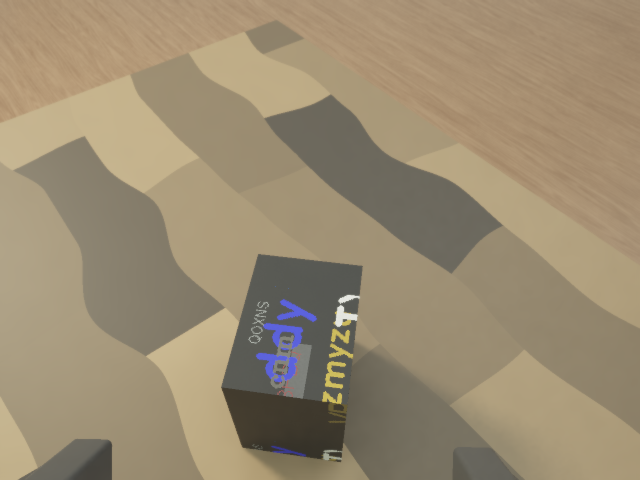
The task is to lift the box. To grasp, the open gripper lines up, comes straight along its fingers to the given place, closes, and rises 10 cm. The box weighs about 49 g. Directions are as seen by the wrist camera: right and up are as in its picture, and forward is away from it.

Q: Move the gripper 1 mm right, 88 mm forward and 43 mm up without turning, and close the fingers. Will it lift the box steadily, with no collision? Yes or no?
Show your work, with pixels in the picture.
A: Open fingertips: (198, 270) and (399, 273)
Their height above the table: 74 mm
Way in: clear.
Between the pads: nothing. They close 4 mm short of it.
Answer: No
